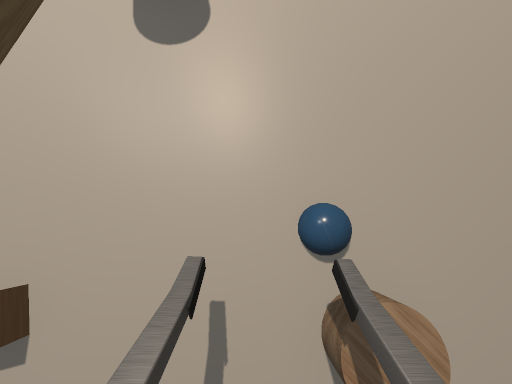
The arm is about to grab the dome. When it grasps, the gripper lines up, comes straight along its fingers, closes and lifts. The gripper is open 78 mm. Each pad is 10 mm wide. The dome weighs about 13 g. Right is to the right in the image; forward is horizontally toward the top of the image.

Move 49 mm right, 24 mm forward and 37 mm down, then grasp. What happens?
It's held firmly, and lifts cleanly.
